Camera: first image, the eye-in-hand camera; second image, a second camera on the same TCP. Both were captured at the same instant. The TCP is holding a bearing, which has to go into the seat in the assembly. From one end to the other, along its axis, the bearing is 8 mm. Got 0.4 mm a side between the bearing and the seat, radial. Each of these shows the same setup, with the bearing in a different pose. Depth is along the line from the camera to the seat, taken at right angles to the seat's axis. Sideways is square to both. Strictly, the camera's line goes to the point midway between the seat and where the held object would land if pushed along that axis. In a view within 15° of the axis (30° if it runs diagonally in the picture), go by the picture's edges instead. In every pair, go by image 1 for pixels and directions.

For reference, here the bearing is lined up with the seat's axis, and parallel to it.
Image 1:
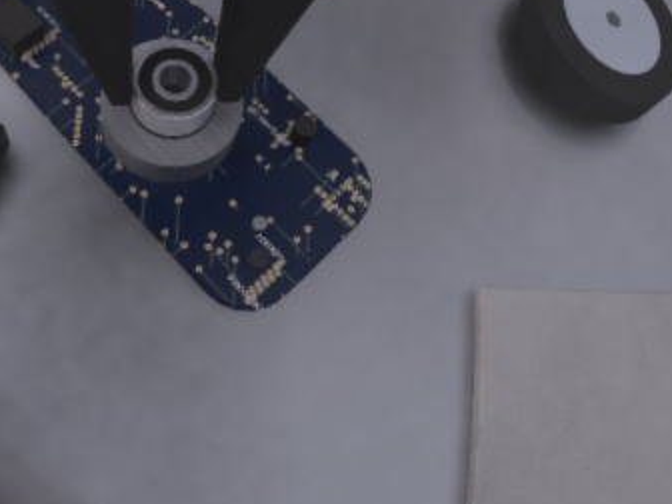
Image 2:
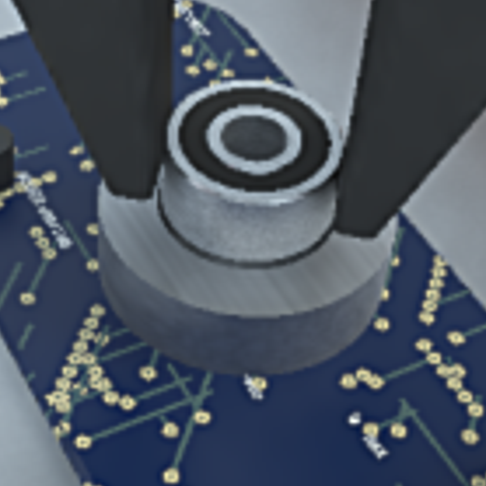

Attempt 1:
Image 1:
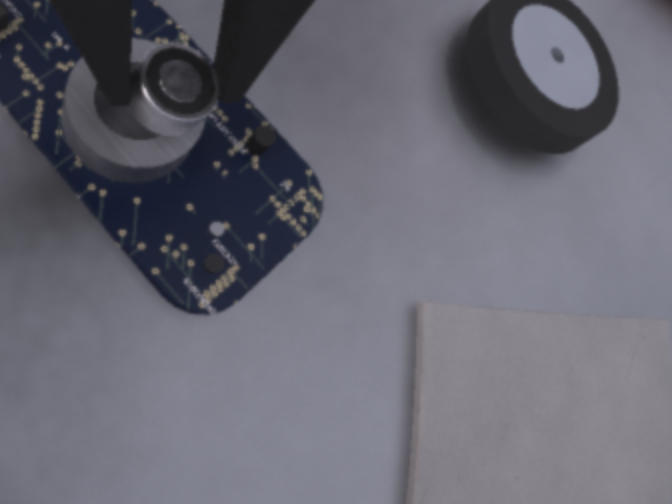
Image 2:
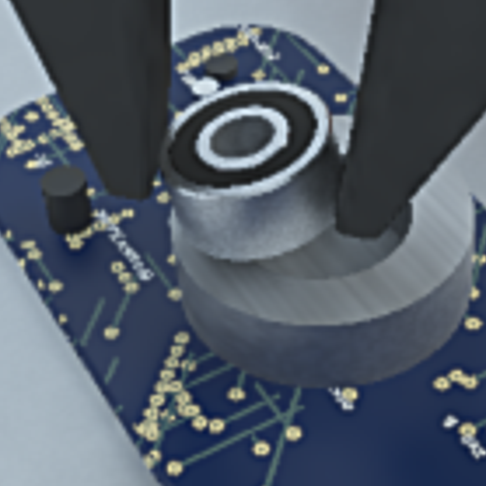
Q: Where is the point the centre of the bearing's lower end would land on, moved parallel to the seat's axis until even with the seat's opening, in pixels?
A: [163, 100]
